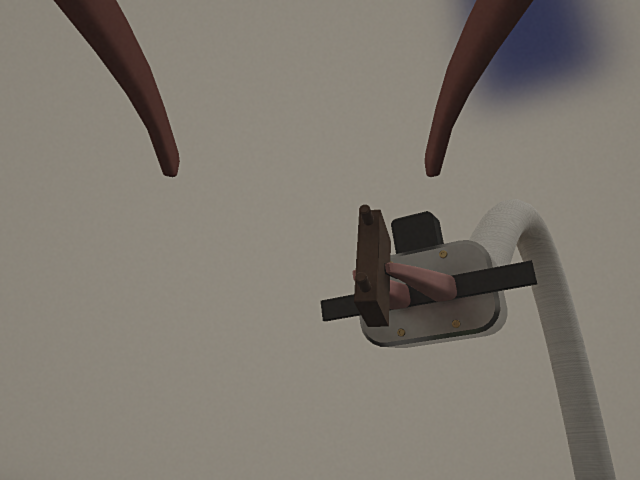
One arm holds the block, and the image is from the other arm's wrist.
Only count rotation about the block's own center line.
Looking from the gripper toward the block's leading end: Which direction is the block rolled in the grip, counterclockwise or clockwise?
counterclockwise
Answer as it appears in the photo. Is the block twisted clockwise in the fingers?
yes
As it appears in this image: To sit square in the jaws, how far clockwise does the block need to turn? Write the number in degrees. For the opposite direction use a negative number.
-5.3
